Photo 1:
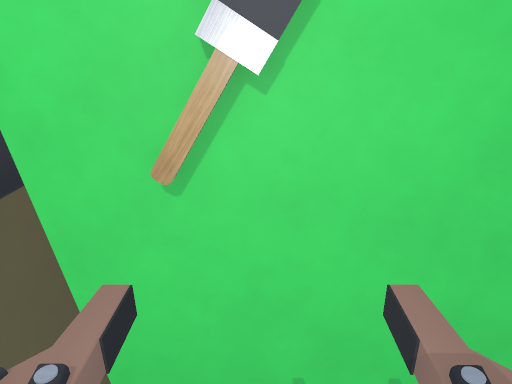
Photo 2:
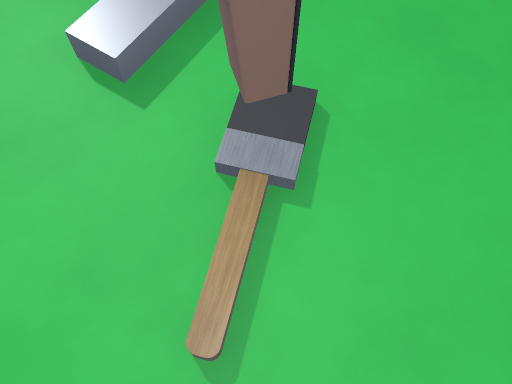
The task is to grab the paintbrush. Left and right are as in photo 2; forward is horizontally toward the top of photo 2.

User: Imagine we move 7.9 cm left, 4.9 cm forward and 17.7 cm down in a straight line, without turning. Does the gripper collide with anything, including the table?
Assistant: Yes
